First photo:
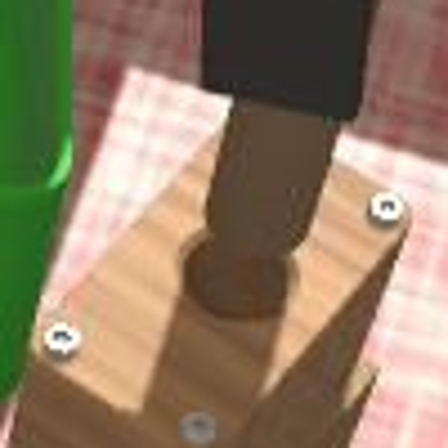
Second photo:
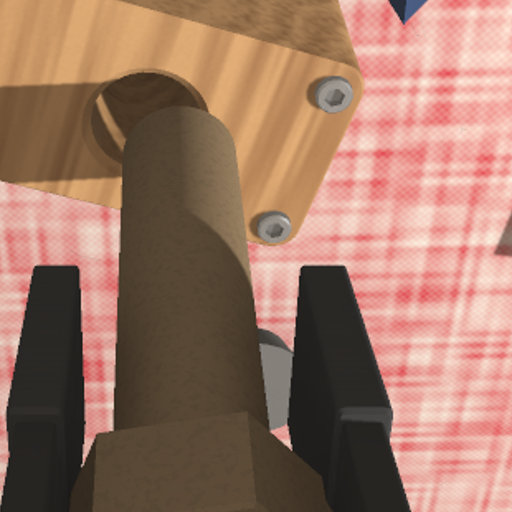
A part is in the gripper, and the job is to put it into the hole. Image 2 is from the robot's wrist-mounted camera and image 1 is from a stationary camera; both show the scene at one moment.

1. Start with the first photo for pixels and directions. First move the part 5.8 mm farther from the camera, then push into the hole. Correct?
No. That move goes the wrong way. Shift the part 5.8 mm closer to the camera. Then push it straight in.

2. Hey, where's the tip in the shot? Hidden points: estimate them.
[256, 219]

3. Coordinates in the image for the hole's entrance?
[237, 272]

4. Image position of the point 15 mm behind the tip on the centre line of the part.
[271, 167]

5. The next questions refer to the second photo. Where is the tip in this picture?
[179, 153]

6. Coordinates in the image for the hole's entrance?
[146, 126]

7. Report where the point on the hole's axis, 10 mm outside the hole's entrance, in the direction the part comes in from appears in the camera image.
[146, 156]

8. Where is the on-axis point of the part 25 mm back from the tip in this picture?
[182, 234]

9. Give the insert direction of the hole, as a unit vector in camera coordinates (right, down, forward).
[0.00, -0.64, 0.77]

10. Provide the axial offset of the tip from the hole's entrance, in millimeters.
9.0

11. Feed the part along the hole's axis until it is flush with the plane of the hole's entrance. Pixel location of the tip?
[178, 127]

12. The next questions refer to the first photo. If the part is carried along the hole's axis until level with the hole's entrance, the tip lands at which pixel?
[247, 249]
